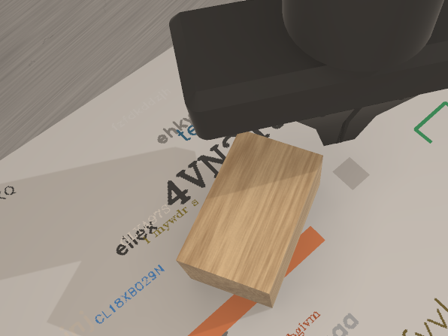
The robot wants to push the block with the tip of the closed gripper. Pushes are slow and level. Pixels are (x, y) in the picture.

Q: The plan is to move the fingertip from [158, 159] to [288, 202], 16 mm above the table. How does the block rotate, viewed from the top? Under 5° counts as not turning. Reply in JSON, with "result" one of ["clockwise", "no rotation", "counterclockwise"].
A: {"result": "clockwise"}
